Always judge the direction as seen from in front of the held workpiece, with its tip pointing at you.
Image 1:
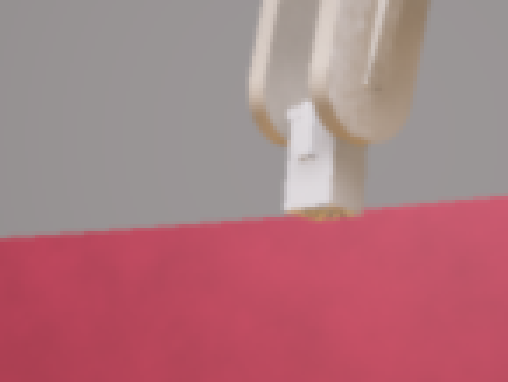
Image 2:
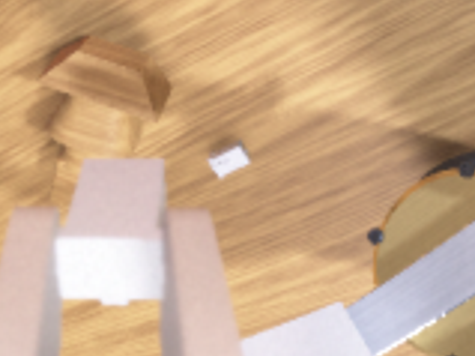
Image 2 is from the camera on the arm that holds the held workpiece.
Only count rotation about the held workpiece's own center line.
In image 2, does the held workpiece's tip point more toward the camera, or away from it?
Away
